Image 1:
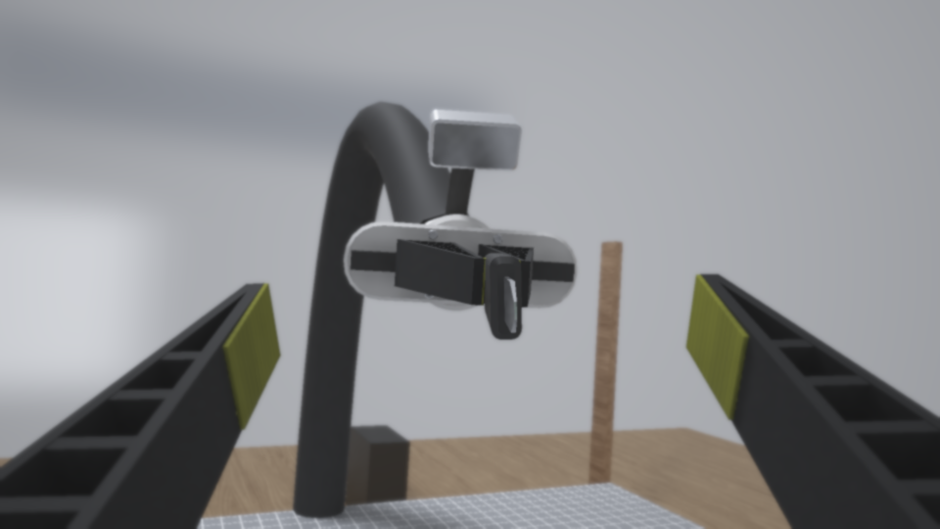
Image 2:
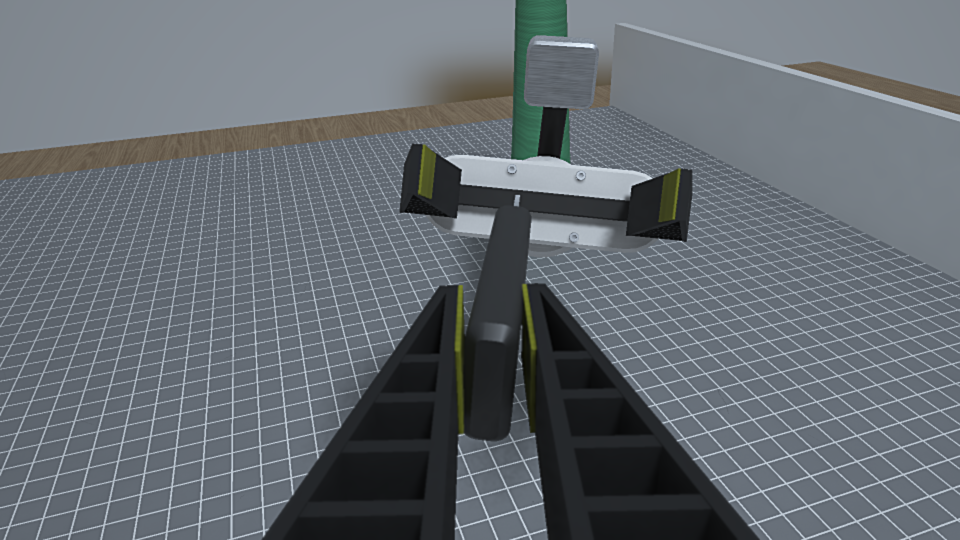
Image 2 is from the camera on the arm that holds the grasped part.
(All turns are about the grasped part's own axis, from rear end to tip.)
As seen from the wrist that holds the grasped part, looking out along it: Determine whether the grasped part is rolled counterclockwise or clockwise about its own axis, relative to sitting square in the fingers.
Clockwise

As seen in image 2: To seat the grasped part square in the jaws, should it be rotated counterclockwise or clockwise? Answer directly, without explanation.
Counterclockwise

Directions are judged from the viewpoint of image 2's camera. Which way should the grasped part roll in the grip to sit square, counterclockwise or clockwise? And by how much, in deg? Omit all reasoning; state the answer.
Counterclockwise, 5°

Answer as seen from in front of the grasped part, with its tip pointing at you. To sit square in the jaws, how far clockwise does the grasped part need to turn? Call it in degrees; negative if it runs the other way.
5
